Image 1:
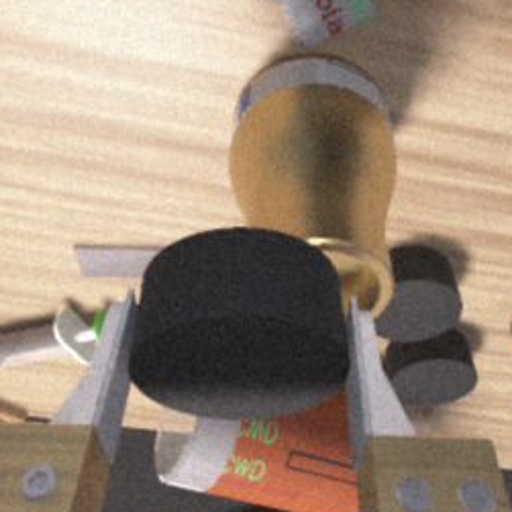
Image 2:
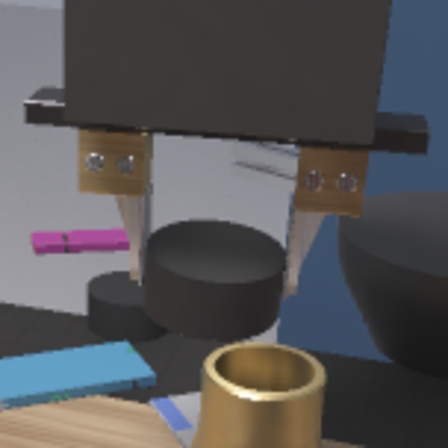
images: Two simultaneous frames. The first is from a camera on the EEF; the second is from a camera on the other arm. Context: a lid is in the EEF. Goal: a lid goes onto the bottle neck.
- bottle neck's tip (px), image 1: (319, 293)
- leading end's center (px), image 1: (241, 290)
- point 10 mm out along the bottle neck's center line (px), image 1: (321, 331)
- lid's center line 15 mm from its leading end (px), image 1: (240, 362)
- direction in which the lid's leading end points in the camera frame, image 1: [-0.03, -0.73, 0.68]
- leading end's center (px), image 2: (210, 306)
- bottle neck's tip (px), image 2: (264, 368)
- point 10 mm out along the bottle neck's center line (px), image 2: (267, 334)
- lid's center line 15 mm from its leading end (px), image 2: (216, 257)
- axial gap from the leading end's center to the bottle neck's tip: 10.5 mm
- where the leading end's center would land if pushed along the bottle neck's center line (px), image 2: (208, 341)
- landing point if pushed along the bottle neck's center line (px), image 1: (244, 250)
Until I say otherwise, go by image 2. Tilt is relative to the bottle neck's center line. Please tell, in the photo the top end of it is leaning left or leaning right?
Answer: right
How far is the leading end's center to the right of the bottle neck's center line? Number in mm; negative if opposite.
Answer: -15.8
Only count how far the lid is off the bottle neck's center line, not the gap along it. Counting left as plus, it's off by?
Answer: 15.8 mm
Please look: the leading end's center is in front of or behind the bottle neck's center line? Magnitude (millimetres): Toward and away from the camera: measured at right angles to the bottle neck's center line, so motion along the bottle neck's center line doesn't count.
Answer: behind, 13.7 mm
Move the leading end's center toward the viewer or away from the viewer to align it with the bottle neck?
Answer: toward
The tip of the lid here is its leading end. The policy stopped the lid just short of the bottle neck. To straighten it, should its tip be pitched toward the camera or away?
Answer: Its tip should be pitched toward the camera.
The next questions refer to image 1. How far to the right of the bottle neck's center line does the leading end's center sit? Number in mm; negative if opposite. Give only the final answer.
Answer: -15.9
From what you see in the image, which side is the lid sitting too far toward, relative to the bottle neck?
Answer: The left
